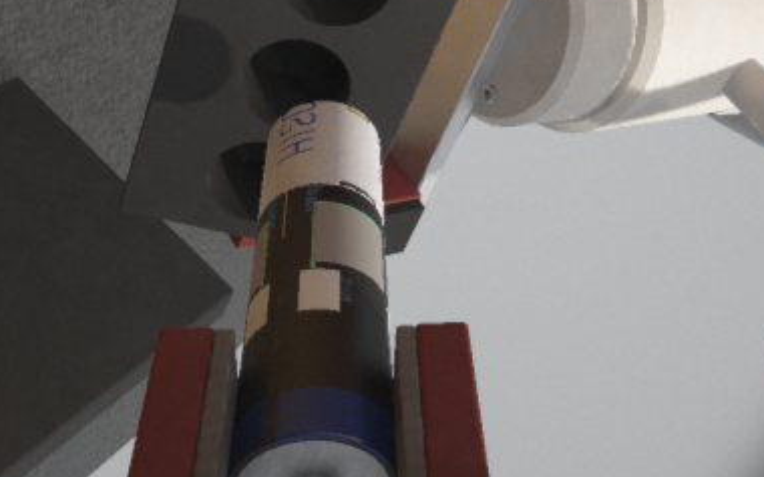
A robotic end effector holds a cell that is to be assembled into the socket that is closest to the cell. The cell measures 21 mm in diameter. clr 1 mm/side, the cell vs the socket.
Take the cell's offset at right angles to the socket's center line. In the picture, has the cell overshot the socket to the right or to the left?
It has overshot to the right.

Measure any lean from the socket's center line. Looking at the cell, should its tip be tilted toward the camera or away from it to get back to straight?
toward

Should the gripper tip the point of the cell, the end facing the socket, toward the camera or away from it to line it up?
Toward the camera

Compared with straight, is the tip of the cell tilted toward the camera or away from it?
The tip is tilted 1.6° away from the camera.
